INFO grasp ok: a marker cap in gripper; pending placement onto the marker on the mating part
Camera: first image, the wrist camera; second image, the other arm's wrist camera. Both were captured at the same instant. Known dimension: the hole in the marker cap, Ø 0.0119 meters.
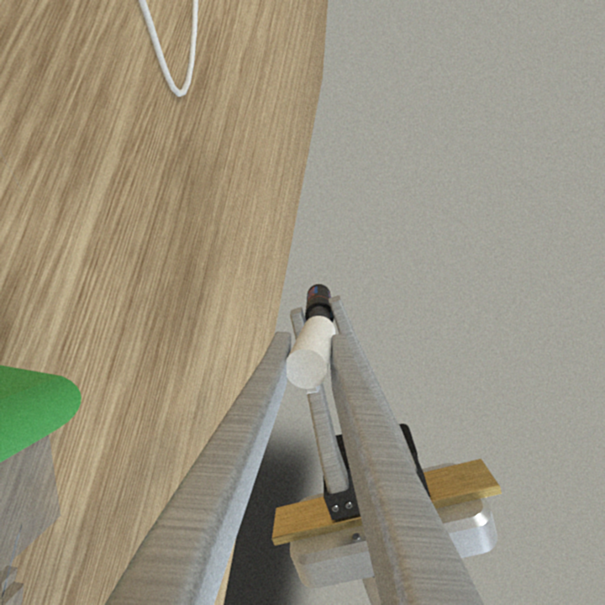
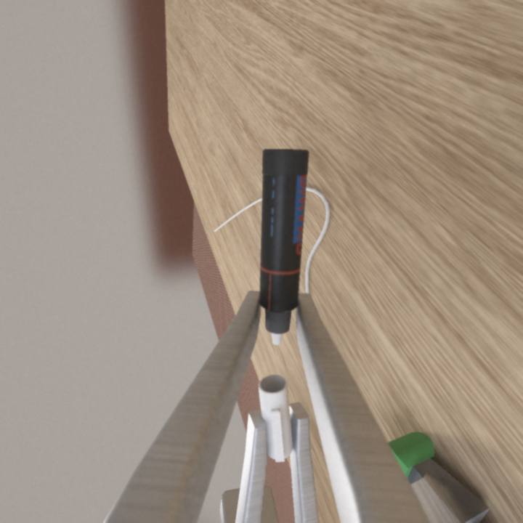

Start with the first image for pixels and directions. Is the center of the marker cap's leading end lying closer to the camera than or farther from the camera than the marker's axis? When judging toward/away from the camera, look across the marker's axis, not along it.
closer

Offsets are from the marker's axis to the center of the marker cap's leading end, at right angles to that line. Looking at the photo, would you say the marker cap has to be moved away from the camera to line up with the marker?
Yes

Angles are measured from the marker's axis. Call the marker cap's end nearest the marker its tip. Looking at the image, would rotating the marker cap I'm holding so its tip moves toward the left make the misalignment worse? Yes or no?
No

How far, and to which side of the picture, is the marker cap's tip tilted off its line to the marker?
7° to the right

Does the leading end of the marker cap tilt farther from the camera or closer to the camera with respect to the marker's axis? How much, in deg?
1° closer
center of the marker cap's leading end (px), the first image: (319, 331)
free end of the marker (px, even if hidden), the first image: (319, 325)
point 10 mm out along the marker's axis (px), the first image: (320, 331)
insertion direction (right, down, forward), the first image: [0.05, -0.23, 0.97]
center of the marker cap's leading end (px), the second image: (272, 383)
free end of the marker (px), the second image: (276, 342)
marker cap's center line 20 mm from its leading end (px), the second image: (276, 416)
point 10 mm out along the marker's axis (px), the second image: (275, 362)
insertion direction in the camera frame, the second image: [0.02, -0.95, -0.33]
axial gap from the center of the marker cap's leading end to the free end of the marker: 25.0 mm
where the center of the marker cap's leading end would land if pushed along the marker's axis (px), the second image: (275, 336)
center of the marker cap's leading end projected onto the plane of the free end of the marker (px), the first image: (318, 316)

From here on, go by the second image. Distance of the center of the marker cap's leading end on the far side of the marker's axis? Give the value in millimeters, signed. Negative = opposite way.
4.7

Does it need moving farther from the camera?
No.
